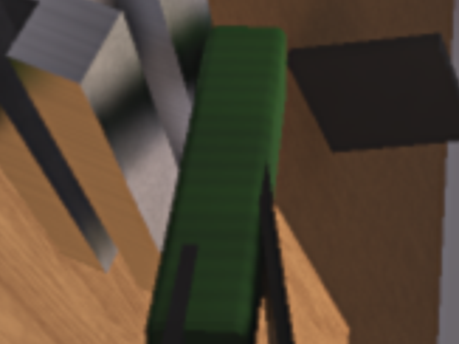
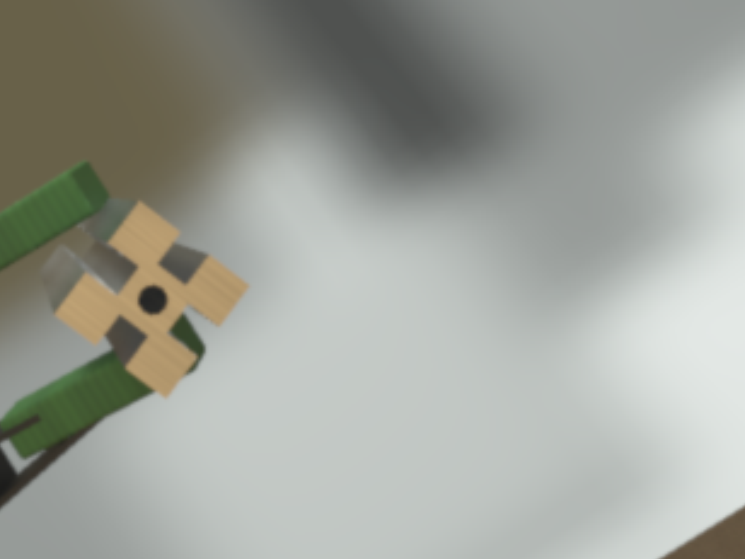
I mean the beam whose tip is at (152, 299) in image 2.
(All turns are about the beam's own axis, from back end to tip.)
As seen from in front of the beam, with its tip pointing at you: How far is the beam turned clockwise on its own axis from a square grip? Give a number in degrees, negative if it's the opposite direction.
-20

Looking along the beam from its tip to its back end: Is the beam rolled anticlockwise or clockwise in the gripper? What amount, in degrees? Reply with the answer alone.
20 degrees anticlockwise

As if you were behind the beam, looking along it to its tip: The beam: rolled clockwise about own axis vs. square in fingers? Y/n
Yes

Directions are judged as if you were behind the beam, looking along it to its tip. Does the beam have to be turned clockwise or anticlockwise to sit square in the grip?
Anticlockwise

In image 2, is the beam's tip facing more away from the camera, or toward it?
Toward
